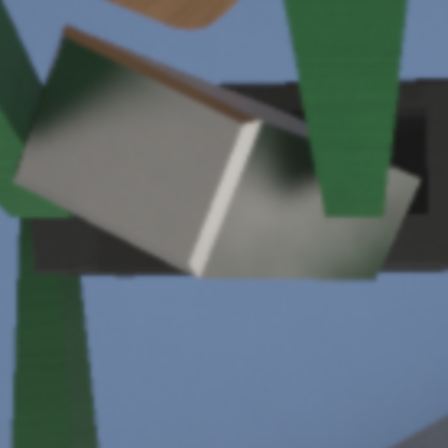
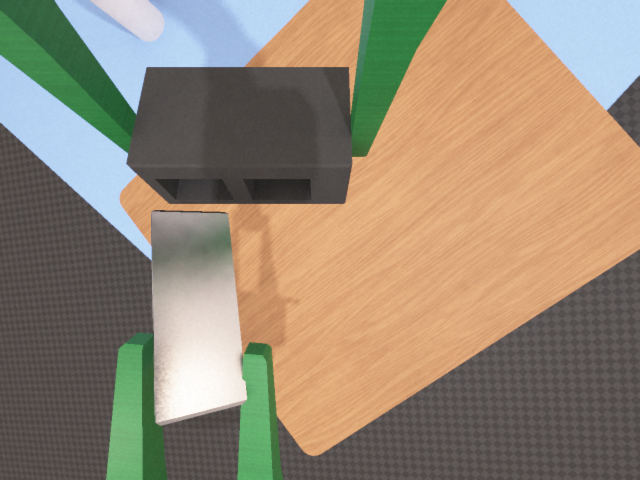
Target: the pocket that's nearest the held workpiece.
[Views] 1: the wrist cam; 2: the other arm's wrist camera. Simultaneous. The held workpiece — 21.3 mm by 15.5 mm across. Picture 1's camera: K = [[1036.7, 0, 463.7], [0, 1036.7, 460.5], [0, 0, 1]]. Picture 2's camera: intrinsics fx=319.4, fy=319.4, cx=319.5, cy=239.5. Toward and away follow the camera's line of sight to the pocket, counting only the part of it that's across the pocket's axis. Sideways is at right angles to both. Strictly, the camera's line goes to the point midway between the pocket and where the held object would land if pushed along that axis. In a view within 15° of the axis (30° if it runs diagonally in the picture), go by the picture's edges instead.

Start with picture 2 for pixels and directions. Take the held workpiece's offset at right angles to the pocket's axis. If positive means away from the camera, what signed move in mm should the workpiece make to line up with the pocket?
+6.6 mm
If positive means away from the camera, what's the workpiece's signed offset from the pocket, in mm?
-6.6 mm
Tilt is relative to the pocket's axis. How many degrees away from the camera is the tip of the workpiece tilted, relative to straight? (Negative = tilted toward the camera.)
4°
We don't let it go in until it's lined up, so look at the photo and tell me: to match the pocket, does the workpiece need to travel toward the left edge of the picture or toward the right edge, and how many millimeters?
Toward the right edge, 1.4 mm
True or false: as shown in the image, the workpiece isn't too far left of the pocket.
False
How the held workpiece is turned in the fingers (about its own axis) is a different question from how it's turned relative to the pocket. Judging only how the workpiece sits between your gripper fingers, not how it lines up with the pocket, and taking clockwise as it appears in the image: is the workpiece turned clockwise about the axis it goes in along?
Yes
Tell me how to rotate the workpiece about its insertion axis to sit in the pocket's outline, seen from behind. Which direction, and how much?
Counterclockwise, 27 degrees
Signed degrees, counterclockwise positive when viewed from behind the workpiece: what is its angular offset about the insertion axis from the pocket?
-27
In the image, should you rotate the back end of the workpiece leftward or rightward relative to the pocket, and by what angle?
Leftward, 9°
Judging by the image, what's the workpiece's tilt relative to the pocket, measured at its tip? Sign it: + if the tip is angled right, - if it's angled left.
-9°
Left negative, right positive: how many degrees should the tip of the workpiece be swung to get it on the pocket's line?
9°
